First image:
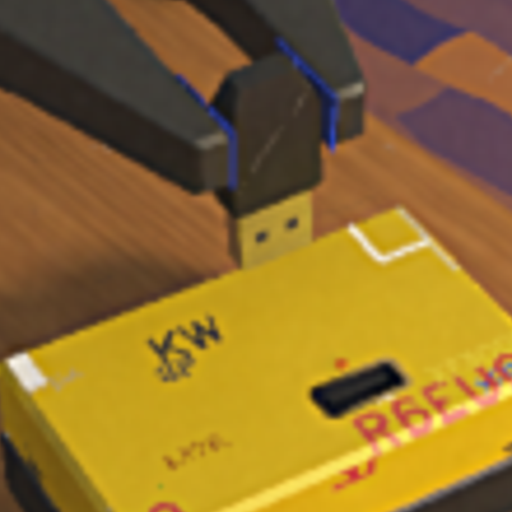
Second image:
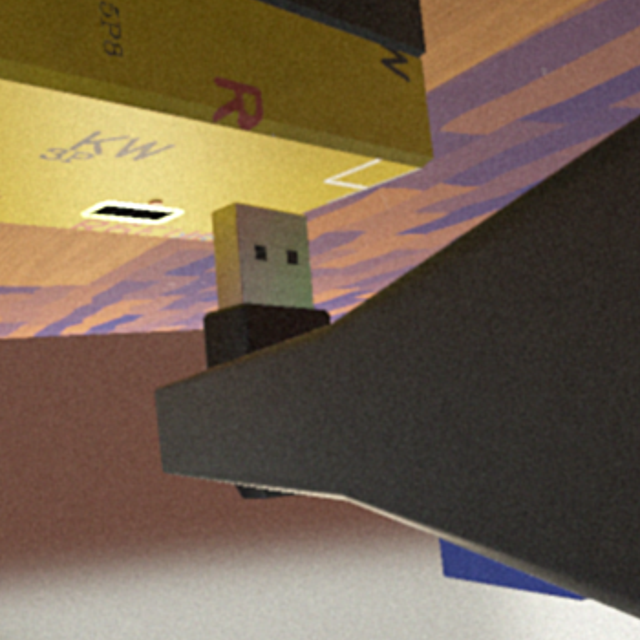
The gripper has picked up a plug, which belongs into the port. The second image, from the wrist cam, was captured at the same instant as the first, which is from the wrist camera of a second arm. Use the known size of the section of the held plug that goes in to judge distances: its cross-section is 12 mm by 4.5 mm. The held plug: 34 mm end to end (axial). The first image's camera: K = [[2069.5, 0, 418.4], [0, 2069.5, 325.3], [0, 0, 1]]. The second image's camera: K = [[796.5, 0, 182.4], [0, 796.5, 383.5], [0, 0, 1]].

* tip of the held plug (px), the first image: (270, 250)
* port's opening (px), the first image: (360, 387)
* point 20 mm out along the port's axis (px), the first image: (364, 286)
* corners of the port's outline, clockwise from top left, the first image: (313, 392), (388, 361), (407, 383), (332, 415)
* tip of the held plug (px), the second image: (259, 213)
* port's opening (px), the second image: (133, 212)
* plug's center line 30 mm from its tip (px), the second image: (279, 462)
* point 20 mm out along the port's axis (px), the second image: (147, 348)
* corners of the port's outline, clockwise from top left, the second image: (86, 213), (106, 203), (178, 211), (157, 221)
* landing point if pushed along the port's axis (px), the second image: (253, 155)
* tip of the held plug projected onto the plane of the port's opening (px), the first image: (270, 285)
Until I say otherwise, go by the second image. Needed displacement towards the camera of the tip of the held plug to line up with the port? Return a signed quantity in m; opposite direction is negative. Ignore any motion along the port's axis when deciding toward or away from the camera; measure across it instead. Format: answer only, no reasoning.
-0.019
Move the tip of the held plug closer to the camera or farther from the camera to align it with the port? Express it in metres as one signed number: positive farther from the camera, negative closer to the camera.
+0.019
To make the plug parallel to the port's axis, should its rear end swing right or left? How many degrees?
right, 1.9°
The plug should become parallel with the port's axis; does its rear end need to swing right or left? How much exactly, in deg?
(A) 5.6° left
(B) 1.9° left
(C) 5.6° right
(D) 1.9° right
D
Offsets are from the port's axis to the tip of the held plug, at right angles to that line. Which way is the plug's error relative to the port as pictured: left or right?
Right
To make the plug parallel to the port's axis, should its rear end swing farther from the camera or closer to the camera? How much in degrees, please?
farther, 1.6°
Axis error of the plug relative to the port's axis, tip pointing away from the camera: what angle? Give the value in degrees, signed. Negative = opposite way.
+1.6
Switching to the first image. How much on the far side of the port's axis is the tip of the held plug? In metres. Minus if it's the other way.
+0.022
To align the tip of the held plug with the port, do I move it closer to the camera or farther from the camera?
closer
